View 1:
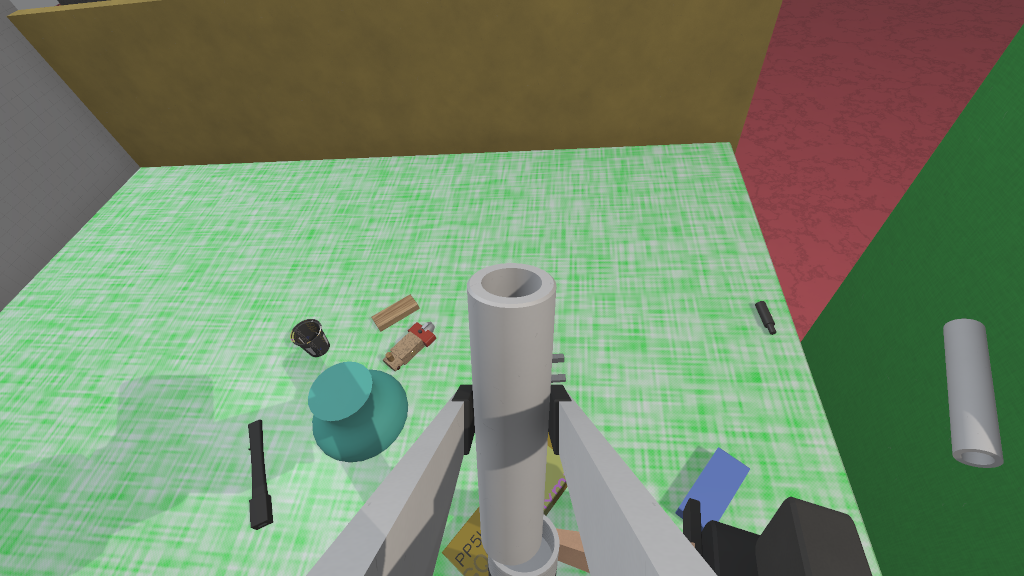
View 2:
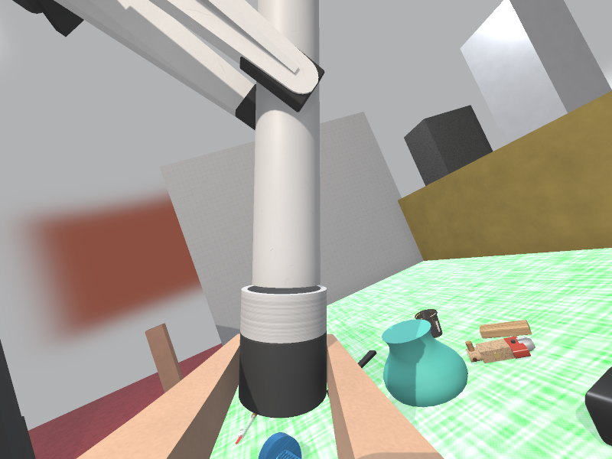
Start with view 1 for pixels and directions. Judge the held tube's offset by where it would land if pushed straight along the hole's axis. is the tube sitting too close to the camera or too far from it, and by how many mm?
too far from the camera, 1.8 mm
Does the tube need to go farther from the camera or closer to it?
Closer to the camera, by 1.8 mm.
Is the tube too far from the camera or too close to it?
Too far from the camera, by 1.8 mm.
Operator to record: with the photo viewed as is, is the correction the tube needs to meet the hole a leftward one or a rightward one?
Rightward
